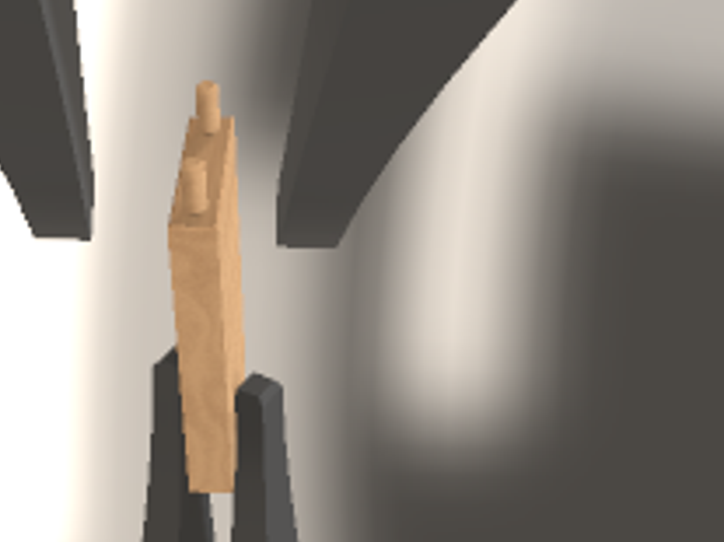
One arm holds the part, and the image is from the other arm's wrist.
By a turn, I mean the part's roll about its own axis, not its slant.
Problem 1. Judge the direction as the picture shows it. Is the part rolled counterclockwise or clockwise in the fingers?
Counterclockwise
